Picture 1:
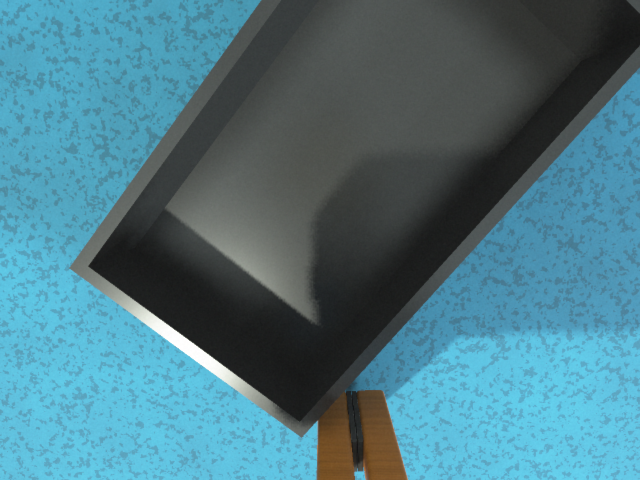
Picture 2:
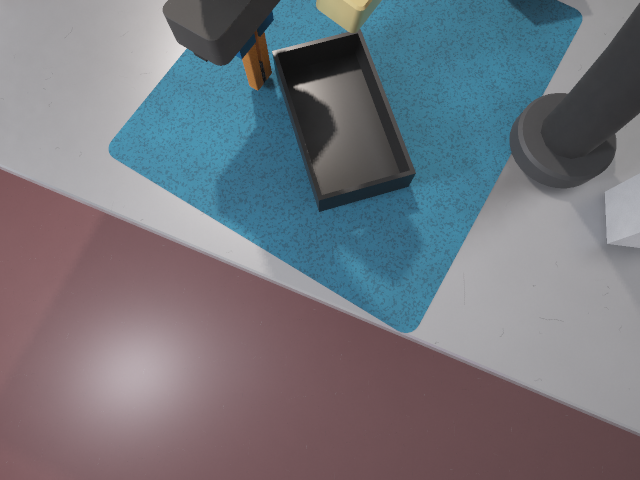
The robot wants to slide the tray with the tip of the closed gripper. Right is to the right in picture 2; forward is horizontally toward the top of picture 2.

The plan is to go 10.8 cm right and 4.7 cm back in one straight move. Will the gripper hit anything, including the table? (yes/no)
yes
